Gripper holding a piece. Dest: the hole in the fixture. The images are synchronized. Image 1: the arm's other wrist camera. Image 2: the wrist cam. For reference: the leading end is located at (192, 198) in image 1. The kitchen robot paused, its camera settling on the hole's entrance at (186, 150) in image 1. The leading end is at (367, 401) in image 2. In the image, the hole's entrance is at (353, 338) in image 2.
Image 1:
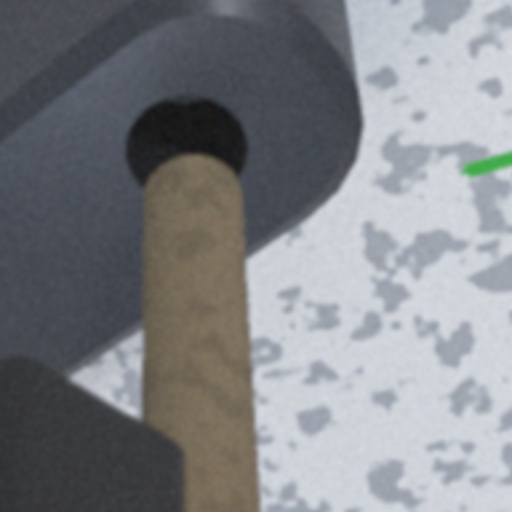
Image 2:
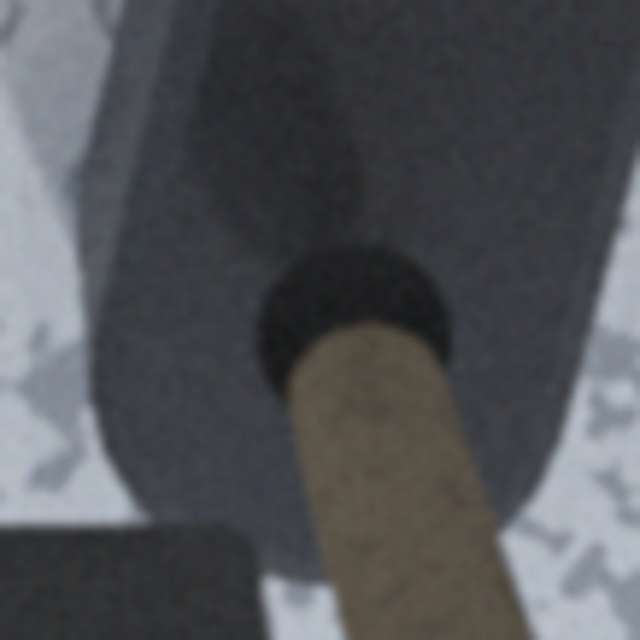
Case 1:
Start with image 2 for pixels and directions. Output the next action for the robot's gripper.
It's lined up and straight, so slide it straight in.
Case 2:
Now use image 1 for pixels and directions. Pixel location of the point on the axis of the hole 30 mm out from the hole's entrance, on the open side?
(189, 393)
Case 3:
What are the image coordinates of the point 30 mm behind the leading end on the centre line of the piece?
(199, 461)
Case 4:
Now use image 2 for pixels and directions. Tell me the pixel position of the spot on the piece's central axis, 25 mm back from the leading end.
(428, 604)
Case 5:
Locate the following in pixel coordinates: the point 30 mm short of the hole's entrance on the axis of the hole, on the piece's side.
(422, 561)
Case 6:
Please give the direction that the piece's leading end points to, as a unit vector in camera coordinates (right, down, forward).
[0.00, -0.18, 0.98]
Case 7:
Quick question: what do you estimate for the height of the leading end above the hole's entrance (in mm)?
8 mm
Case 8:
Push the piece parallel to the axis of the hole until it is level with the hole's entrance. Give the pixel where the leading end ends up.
(352, 351)
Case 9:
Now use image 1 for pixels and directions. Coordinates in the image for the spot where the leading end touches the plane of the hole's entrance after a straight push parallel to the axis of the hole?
(192, 144)
